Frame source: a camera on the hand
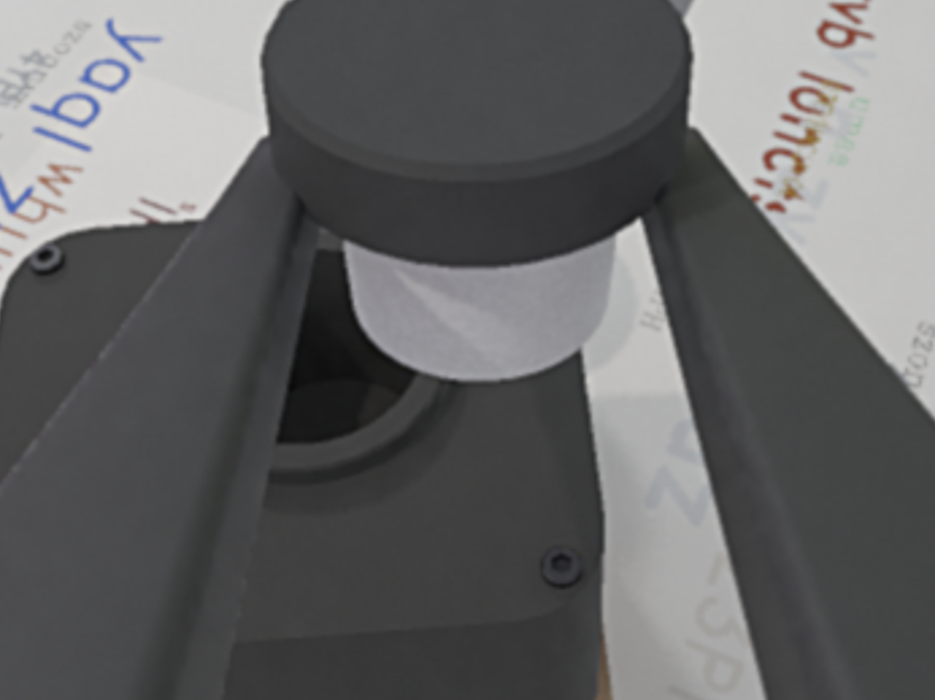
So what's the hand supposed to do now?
Tilt the grasped bung's tail end 3° left and 9° toward the camera, pivoting on its leading end. Move the grasped bung 19.8 mm left and 15.0 mm away from the camera. Then guide it straight in.
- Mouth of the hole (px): (306, 342)
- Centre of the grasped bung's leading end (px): (481, 286)
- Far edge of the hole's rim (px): (298, 250)
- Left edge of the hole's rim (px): (188, 359)
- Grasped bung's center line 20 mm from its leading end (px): (477, 129)
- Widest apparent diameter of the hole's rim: 239 px
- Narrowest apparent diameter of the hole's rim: 192 px
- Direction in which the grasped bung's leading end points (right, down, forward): [0.03, 0.78, 0.62]
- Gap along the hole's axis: 25.7 mm
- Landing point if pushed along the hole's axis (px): (489, 423)
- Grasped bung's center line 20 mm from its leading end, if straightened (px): (473, 154)
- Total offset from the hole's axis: 24.9 mm
